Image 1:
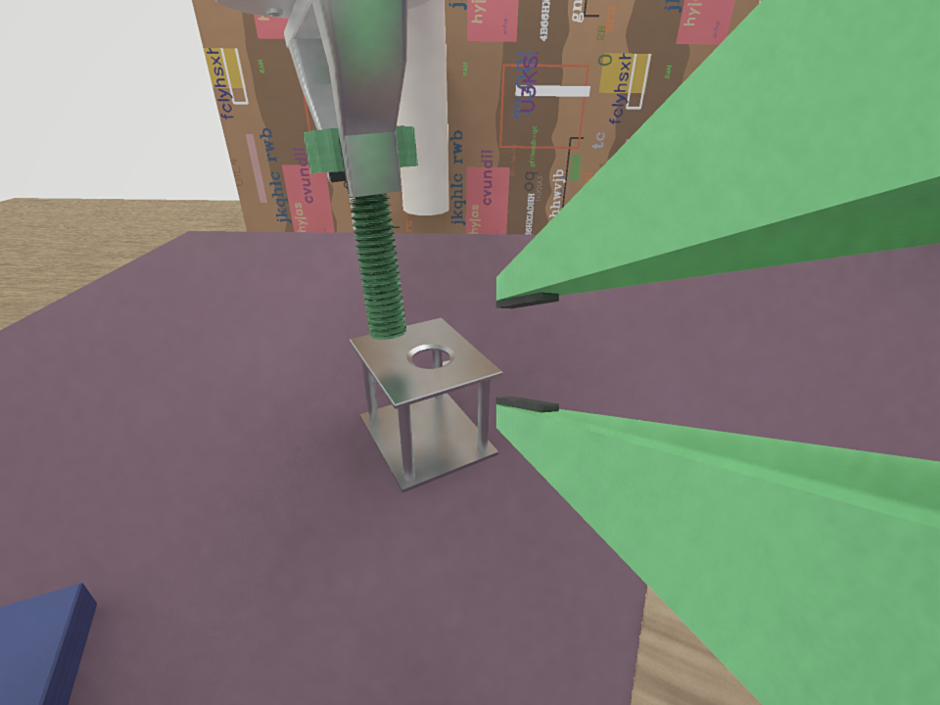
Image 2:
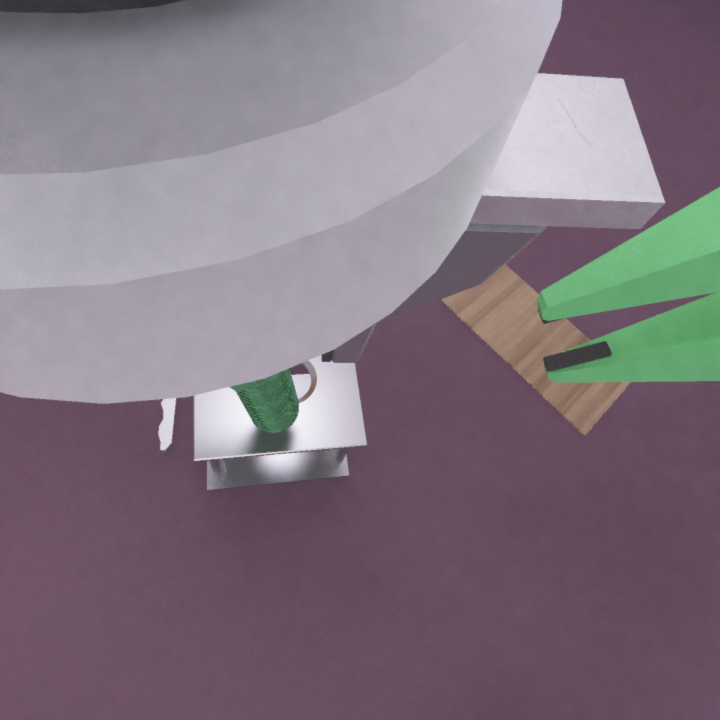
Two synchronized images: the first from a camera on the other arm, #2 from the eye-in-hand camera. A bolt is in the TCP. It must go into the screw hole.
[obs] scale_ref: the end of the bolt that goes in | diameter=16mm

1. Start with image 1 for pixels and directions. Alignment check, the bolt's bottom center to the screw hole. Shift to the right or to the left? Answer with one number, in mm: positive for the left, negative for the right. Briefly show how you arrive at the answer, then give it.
Bottom at (388, 333), screw hole at (431, 356)
Gap along the axis ≈ 12.8 mm
Pushed straight in, it lands at (390, 359)
Its miss has a component of 40.5 px to the left
Scale that way ≈ 2.32 px/mm
Offset = 40.5 / 2.32 = 17.5 mm
Answer: -17.5
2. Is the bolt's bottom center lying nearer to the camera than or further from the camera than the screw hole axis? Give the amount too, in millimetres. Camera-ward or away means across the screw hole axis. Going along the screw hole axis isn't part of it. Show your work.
Image 1: bottom at (388, 333), screw hole at (431, 356)
Image 2: bottom at (275, 410), screw hole at (287, 378)
Let g be the gap along the axis, d the offset away from image 1's camera, and s the offset to the right in image 1
s ≈ -17.5 mm
In image 1 it looks 10.2 mm out along the axis: 0.86 g + 0.52 d + 0.03 s = 10.2
In image 2 it looks -2.9 mm across the axis (right is positive): -0.98 d + 0.2 s = -2.9
Solving: g = 12.8 mm, d = -0.6 mm
Answer: Nearer, 0.6 mm
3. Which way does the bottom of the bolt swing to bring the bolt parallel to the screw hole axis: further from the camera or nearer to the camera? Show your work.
Bottom at (388, 333)
50 mm back along its center line: (370, 208)
If it were straight, that would be at (377, 211)
The difference has a component of 4.7 px further from the camera
At about 0.66 px/mm, that's 4.7 / 0.66 = 7.1 mm
Its upper end leans asin(7.1 / 50) = 8° that way, so its bottom points nearer to the camera
Answer: Further
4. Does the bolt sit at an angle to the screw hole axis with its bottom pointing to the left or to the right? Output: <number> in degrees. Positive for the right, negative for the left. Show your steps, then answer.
Bottom at (388, 333)
50 mm back along its center line: (370, 208)
If it were straight, that would be at (377, 211)
The difference has a component of 7.2 px to the left
At about 2.76 px/mm, that's 7.2 / 2.76 = 2.6 mm
Its upper end leans asin(2.6 / 50) = 3° that way, so its bottom points to the right
Answer: 3
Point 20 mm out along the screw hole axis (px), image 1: (429, 314)
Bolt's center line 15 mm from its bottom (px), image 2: (268, 392)
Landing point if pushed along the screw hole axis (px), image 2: (274, 423)
